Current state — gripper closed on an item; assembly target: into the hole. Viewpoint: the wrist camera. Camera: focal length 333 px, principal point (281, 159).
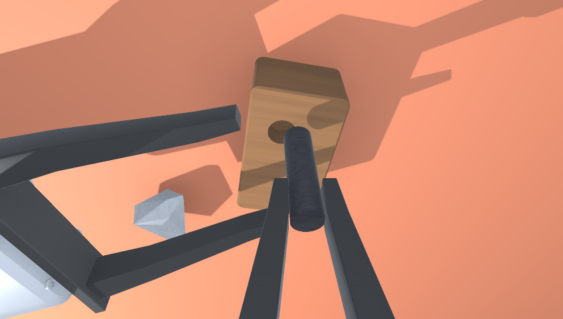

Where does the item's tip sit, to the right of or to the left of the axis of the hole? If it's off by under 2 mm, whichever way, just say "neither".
right
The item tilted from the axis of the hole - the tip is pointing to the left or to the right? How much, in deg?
2° left
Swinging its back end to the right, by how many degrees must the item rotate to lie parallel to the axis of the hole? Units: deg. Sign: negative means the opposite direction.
-2
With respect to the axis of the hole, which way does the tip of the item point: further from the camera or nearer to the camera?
nearer
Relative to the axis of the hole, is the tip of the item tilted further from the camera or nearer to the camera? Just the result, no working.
nearer
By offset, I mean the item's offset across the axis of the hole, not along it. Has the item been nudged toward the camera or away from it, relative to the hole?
Toward it
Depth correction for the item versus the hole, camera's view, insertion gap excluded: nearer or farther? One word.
farther
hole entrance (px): (282, 132)
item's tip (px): (297, 137)
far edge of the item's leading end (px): (297, 147)
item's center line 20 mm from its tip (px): (301, 169)
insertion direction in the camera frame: [0.00, -0.63, 0.77]
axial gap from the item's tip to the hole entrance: 8.4 mm
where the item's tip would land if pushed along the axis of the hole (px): (296, 126)
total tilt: 5°
